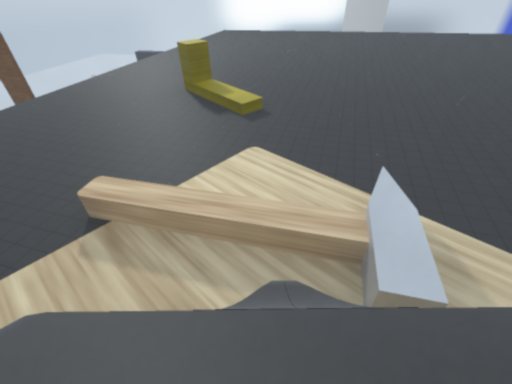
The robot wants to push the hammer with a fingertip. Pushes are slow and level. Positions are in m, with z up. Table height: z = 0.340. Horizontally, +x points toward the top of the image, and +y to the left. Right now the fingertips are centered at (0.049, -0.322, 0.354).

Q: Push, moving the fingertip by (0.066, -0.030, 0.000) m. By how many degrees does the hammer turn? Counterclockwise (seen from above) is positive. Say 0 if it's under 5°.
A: -46
